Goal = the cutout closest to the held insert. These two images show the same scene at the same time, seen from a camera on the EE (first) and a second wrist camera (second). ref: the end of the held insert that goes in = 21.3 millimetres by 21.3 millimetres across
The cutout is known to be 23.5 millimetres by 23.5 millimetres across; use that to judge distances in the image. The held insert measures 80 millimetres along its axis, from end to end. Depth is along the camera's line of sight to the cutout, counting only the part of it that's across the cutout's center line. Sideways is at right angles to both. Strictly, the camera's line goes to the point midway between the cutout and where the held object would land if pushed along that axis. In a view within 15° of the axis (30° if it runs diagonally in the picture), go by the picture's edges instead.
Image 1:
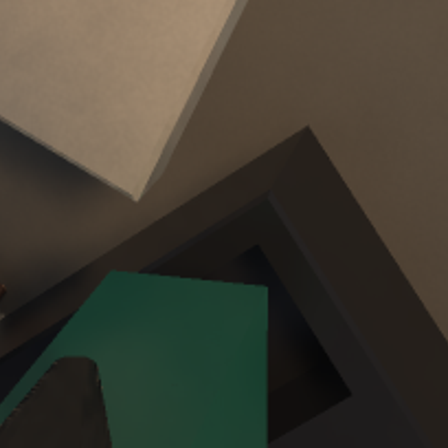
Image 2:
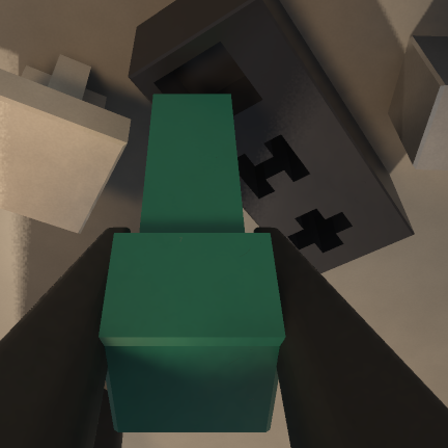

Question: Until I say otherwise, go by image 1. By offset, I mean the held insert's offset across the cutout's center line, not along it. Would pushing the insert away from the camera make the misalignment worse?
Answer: No

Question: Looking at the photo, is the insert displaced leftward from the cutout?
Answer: Yes

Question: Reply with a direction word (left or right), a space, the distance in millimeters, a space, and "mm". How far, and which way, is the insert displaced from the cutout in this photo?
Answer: left 5.7 mm

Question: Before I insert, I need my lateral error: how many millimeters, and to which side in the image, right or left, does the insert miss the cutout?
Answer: 5.7 mm, left

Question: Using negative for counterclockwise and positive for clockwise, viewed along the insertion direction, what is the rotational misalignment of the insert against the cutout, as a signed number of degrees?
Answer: +34.8°

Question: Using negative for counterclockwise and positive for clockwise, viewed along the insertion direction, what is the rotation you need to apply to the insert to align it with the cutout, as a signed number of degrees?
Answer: -34.8°
